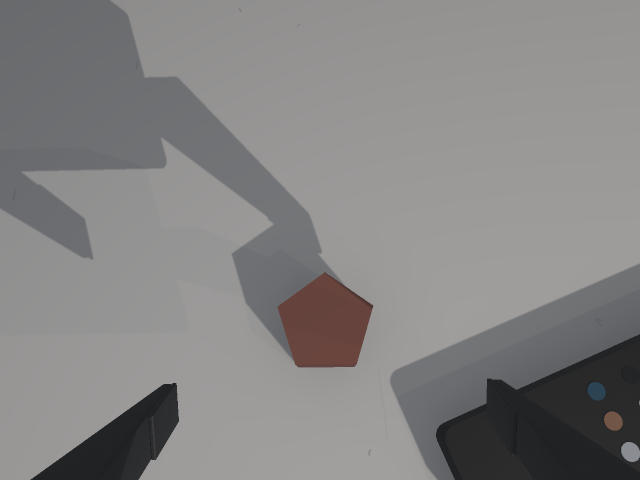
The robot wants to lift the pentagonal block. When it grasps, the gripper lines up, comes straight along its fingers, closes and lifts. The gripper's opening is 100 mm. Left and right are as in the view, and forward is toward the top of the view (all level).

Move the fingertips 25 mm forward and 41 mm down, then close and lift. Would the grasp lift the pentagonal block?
Yes.

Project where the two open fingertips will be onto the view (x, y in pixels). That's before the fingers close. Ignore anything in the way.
[212, 337] and [451, 333]

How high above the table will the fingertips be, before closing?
16 mm
